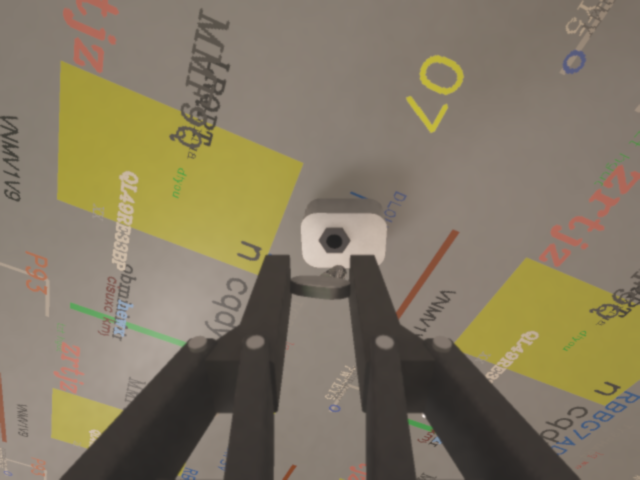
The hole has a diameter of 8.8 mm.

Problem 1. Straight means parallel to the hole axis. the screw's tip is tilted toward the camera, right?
no
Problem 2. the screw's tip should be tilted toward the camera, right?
yes
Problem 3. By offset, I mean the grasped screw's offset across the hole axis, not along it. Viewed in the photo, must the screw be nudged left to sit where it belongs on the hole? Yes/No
Yes
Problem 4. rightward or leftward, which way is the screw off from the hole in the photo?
rightward
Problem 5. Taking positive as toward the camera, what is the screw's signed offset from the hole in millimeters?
-4 mm
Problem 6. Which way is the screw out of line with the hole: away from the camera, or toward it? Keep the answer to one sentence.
It is out of line away from the camera.
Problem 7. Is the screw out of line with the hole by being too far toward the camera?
No
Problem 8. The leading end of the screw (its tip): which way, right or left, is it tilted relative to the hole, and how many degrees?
Right, 14°
